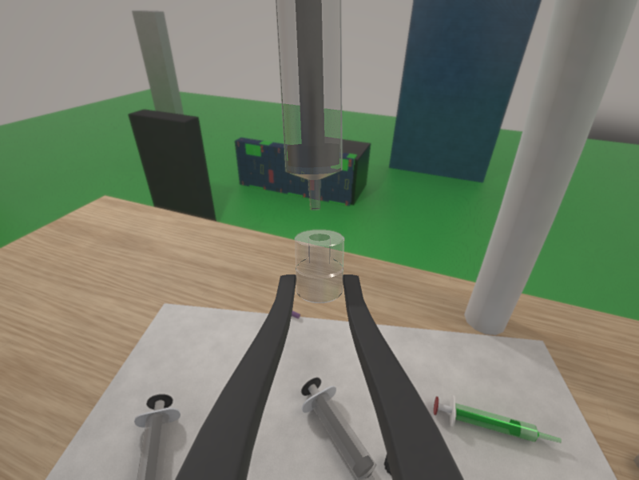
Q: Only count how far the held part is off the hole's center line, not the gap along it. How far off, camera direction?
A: 7.8 mm too close to the camera.

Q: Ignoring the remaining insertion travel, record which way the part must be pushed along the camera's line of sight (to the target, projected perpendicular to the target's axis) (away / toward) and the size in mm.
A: Away, 7.8 mm

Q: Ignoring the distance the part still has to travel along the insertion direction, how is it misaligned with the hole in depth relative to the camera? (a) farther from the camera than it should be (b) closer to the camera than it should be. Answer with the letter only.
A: b

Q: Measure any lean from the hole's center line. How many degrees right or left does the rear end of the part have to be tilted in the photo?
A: 2° right.

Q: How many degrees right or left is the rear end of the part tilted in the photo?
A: 2° left.

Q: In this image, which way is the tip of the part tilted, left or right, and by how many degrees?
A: Right, 2 degrees

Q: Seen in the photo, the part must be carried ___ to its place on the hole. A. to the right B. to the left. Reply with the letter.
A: A

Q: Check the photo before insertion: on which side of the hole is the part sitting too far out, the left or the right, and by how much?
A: The left, 1.5 mm
